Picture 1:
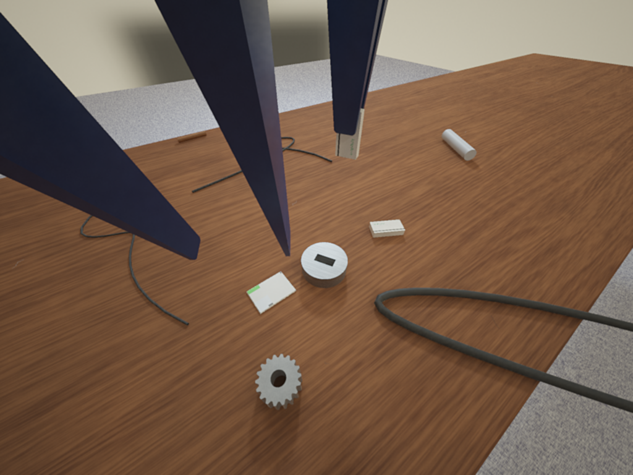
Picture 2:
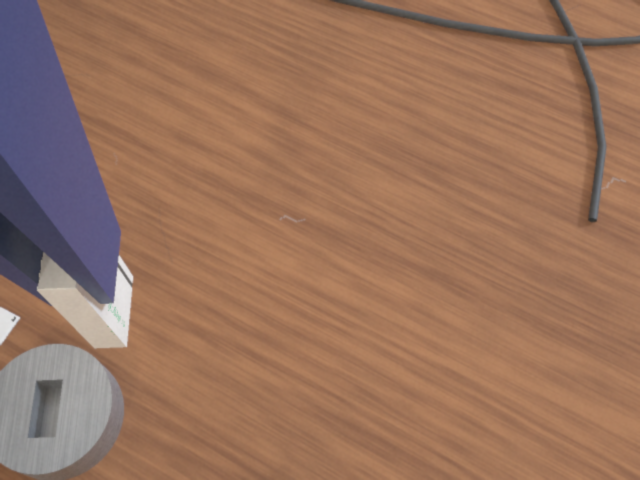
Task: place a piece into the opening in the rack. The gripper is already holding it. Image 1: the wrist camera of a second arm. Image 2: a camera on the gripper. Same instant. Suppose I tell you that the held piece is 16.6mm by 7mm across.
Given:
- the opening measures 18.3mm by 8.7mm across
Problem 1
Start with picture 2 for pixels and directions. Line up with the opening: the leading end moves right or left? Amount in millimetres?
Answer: 44.0 mm left
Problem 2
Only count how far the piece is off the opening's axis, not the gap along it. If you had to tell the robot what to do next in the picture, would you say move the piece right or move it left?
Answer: I'd say move it left.
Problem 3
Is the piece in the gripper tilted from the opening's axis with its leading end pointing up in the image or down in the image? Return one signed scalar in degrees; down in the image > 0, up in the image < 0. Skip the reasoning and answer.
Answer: 0
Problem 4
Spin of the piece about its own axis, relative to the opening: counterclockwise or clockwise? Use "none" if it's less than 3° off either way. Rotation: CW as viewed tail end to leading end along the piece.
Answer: none
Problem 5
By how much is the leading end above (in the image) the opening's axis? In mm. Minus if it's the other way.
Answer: 2.7
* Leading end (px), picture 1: [346, 155]
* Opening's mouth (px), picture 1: [324, 259]
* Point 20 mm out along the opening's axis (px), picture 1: [325, 245]
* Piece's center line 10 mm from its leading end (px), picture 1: [348, 143]
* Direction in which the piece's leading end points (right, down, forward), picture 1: [0.00, 0.69, 0.73]
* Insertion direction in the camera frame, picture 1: [0.00, 0.69, 0.73]
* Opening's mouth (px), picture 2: [45, 408]
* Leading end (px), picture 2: [114, 311]
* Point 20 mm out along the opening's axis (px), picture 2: [20, 392]
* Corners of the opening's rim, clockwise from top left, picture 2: [36, 380], [62, 379], [55, 437], [27, 438]
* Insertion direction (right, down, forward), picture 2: [0.03, 0.44, 0.90]
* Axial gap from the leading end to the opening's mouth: 78.5 mm
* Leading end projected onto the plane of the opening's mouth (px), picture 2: [183, 398]
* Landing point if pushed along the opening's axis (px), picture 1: [339, 228]
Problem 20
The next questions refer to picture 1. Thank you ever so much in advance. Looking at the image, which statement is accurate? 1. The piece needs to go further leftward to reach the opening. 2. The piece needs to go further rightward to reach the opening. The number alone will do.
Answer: 1
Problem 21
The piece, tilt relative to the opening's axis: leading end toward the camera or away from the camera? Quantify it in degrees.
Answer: 0°
